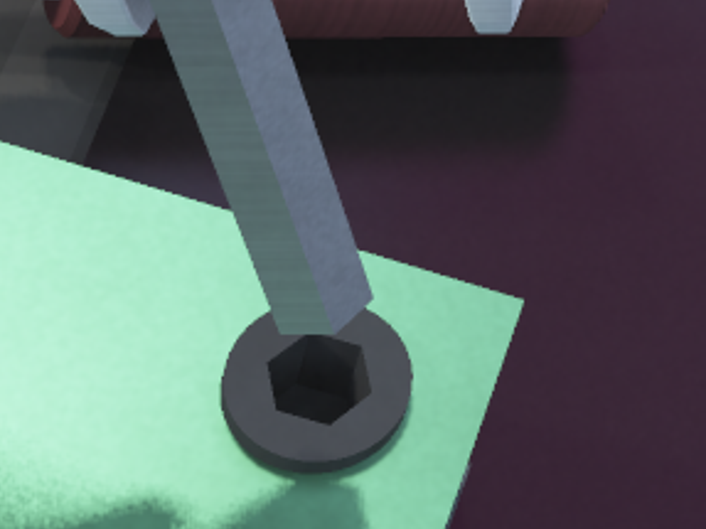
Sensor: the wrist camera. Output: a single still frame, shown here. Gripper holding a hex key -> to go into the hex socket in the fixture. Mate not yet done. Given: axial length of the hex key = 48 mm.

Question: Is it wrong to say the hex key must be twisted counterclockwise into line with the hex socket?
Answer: Yes
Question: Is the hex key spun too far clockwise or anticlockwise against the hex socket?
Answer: anticlockwise
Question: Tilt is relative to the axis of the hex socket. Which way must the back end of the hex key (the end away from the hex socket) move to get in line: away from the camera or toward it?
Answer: Toward it
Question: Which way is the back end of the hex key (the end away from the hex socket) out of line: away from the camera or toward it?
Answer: Away from the camera
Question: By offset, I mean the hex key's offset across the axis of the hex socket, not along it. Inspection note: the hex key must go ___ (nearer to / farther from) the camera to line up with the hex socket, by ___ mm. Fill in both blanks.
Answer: Farther from, 3 mm
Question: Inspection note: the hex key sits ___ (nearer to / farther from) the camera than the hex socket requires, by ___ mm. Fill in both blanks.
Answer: Nearer to, 3 mm
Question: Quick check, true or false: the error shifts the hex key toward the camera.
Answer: True
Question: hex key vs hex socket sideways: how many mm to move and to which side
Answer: 1 mm, right
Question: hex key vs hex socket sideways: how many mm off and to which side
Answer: 1 mm, left
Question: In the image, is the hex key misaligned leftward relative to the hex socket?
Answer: Yes
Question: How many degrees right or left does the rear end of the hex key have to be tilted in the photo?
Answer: 22.9° right.
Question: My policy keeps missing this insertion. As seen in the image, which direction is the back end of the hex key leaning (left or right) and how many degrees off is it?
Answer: Left, 22.9 degrees
